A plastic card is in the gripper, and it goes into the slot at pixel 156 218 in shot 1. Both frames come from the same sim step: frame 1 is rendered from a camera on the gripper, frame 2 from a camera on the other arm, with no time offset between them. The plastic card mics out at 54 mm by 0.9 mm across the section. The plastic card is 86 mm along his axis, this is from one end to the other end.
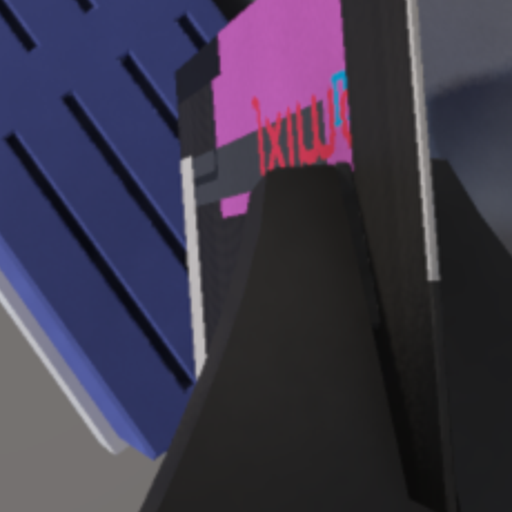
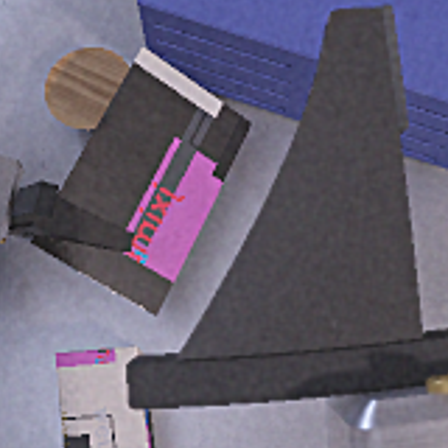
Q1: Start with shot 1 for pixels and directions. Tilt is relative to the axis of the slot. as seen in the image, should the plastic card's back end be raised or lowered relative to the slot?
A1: it should be raised.
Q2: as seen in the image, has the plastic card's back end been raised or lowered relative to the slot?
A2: it's been lowered.
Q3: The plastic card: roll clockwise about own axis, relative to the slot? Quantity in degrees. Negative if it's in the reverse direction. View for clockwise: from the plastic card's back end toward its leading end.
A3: 31
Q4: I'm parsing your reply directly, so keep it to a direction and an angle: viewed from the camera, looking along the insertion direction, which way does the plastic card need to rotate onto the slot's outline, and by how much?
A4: counterclockwise 31°
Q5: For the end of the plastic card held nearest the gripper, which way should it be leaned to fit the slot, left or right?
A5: left
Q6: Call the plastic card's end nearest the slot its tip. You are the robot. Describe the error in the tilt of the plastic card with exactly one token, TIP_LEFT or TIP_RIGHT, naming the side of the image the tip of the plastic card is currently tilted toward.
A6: TIP_LEFT
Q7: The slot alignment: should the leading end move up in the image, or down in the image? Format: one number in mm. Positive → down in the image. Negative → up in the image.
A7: -3.9
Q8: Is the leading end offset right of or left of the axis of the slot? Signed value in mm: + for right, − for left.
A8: 2.9
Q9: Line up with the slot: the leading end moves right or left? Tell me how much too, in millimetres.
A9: Left, 2.9 mm
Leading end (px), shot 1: (188, 232)
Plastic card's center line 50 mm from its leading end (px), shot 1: (287, 216)
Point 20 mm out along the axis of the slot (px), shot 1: (178, 204)
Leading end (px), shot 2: (198, 85)
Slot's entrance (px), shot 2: (222, 61)
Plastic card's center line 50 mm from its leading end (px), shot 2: (140, 195)
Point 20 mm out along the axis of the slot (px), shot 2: (203, 104)
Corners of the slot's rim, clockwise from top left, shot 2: (158, 39), (287, 81), (287, 84), (158, 42)
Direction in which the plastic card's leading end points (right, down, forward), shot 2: [0.42, -0.79, 0.45]
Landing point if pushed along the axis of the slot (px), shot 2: (210, 57)
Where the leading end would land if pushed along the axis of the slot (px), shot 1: (173, 240)
